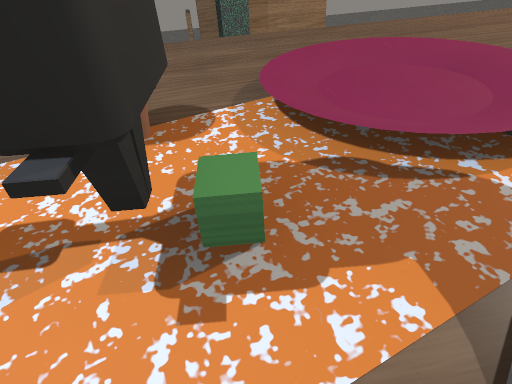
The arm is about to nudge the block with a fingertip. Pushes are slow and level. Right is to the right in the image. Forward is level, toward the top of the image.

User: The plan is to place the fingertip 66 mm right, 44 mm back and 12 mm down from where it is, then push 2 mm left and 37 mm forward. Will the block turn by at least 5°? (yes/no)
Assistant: yes
